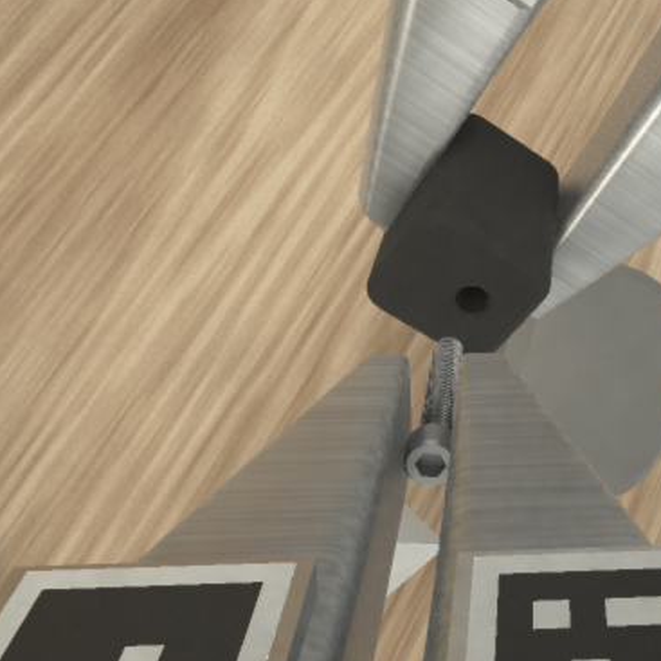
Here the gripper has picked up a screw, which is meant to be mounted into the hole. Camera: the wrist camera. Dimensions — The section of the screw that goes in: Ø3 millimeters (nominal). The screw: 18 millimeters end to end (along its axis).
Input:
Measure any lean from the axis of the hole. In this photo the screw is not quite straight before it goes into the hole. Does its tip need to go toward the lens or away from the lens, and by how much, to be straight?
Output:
Toward the lens, 9°
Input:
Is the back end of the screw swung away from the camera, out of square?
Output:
No
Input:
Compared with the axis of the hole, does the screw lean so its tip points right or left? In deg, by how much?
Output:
left, 2 deg
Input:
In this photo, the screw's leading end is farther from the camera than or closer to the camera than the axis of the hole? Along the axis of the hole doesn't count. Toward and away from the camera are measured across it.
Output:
farther
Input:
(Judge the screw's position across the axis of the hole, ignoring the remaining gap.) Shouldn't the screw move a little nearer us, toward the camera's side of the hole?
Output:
Yes
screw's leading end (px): (448, 349)
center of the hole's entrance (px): (471, 302)
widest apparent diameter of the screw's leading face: 30 px
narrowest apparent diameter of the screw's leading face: 26 px
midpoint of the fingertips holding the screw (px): (436, 407)
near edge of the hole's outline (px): (474, 288)
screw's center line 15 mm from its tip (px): (433, 443)
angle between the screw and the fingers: 0 deg
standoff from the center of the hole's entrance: 3.9 mm
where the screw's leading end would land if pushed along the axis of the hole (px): (453, 324)
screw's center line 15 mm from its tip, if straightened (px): (424, 464)
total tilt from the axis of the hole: 9 deg
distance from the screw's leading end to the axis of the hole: 3.5 mm
